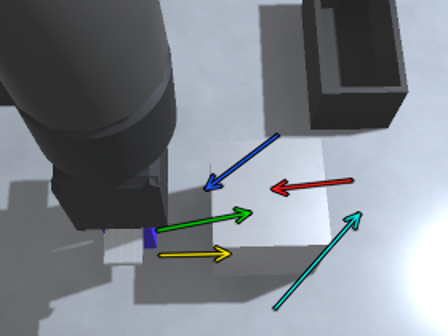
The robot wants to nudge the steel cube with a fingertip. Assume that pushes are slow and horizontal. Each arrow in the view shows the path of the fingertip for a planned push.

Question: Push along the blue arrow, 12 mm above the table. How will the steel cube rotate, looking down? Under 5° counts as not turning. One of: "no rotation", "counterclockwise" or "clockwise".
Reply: counterclockwise
